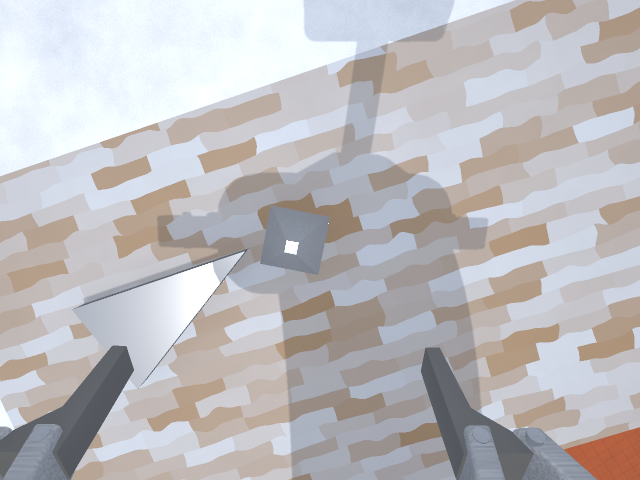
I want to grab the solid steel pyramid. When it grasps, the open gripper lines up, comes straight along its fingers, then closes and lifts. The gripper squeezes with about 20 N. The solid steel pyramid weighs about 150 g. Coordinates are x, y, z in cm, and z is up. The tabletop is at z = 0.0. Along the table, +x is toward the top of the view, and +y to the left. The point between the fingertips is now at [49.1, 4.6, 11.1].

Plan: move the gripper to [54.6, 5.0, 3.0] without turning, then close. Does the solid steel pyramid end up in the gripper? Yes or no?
No
